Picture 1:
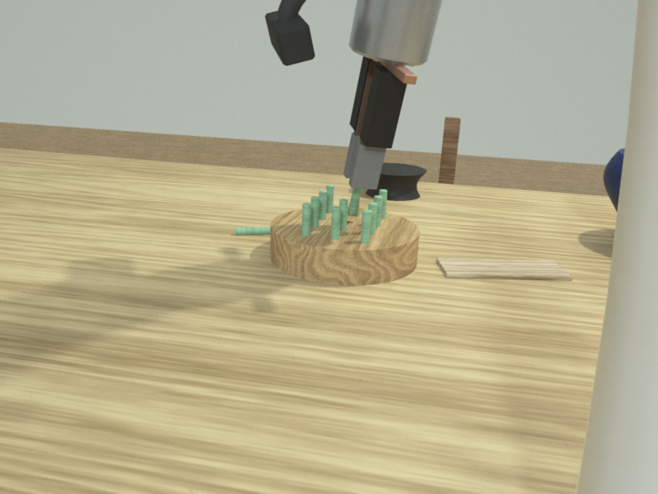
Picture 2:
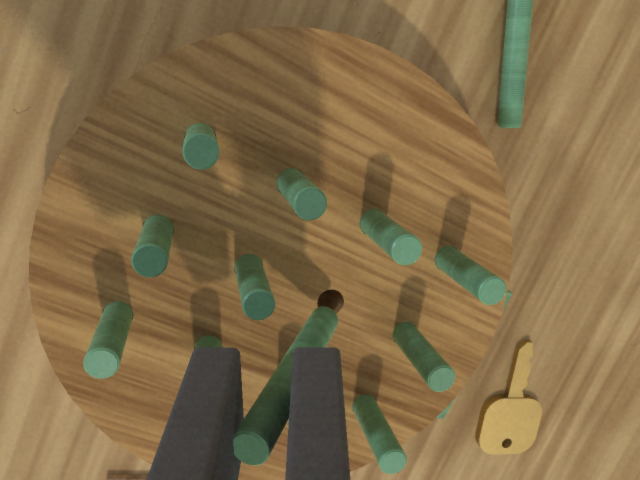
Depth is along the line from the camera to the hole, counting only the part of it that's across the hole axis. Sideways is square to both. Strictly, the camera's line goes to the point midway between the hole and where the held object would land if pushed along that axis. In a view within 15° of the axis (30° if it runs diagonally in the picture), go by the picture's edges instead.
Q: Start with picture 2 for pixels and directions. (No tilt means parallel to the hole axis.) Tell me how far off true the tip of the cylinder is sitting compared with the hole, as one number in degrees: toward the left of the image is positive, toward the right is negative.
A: -25.4°

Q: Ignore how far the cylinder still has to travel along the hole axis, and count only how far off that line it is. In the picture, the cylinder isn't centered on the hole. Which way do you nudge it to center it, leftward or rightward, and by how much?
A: Rightward, 3.3 mm

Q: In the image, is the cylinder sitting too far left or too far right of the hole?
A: Left
